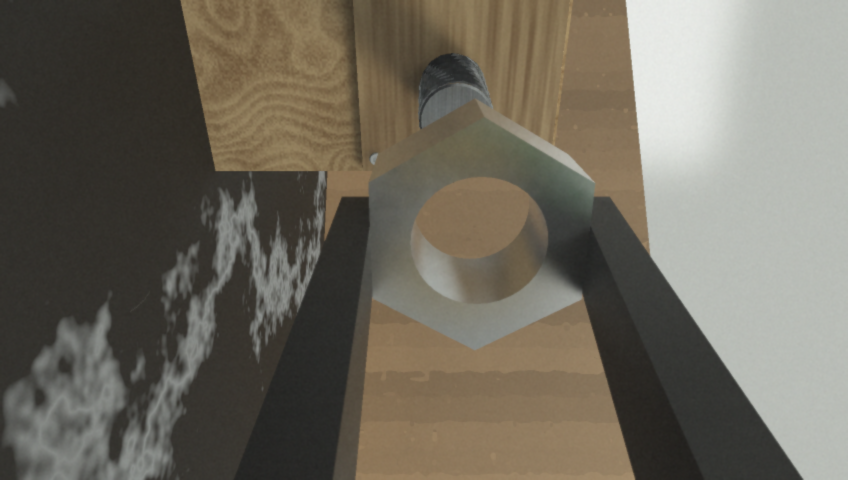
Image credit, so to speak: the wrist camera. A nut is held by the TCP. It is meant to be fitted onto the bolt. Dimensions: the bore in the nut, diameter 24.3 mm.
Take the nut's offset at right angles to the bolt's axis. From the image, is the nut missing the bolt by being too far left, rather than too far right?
No
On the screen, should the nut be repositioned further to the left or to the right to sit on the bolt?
It should be repositioned further to the left.
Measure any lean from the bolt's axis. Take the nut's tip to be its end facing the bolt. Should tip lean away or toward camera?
toward
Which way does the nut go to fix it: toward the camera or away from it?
Away from the camera, 3.6 mm.
